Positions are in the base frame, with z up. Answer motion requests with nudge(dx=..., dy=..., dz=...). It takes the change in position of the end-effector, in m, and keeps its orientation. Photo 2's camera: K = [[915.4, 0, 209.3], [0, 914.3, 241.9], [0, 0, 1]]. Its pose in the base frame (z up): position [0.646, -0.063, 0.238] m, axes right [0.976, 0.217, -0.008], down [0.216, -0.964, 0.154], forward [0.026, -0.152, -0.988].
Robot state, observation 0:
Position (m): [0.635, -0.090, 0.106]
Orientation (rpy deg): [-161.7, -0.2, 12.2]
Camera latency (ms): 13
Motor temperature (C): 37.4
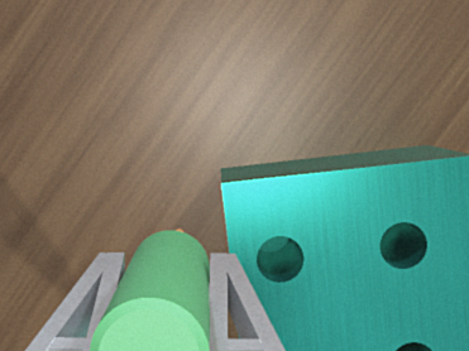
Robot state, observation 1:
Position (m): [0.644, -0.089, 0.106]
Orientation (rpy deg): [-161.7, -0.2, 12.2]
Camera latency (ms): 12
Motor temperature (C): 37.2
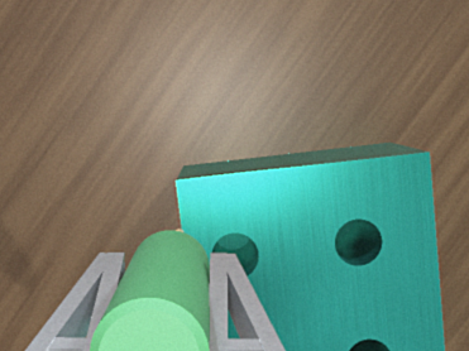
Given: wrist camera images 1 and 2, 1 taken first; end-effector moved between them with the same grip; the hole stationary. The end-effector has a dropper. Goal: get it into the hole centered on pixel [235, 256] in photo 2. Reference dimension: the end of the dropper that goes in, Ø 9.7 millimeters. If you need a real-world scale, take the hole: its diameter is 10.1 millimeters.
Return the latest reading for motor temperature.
37.2 C
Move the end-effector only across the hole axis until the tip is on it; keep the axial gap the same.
nudge(dx=0.013, dy=-0.003, dz=0.000)
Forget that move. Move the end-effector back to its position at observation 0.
nudge(dx=-0.009, dy=-0.001, dz=0.000)
